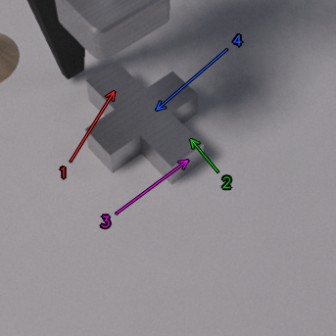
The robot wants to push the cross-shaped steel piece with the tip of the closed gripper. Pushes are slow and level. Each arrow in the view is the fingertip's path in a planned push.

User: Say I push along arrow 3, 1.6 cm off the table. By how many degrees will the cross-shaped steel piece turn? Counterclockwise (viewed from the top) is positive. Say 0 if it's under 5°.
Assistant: 19

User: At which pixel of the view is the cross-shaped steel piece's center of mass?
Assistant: (143, 121)

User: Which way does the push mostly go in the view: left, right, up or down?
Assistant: right

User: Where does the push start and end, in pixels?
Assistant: From (116, 213) to (187, 160)
